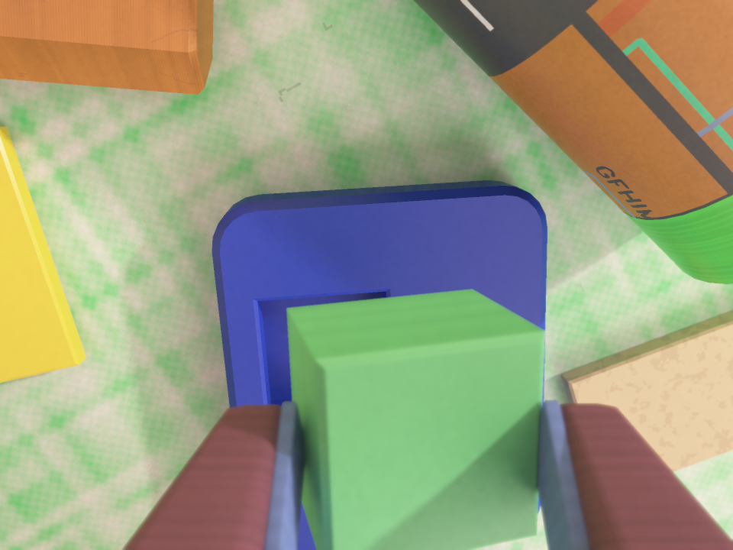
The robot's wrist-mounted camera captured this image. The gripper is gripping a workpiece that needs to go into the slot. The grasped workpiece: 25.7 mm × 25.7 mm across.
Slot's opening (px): [326, 357]
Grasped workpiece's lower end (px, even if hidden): [383, 385]
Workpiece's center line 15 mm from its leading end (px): [420, 435]
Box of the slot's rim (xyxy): [257, 292, 391, 420]
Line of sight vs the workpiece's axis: 28°
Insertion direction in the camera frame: [-0.10, -0.25, 0.96]
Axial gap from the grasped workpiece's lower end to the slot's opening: 46.5 mm
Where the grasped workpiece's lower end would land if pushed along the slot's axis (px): [355, 293]
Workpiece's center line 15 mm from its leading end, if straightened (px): [399, 439]

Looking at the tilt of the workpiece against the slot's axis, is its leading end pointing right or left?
Left

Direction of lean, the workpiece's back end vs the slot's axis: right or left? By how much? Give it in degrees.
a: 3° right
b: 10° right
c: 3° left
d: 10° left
b

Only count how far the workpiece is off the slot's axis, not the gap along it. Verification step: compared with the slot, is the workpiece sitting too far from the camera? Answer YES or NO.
NO

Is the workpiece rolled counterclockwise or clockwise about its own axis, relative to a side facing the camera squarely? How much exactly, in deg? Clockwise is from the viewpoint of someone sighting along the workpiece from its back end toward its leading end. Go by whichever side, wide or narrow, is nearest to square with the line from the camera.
33° clockwise
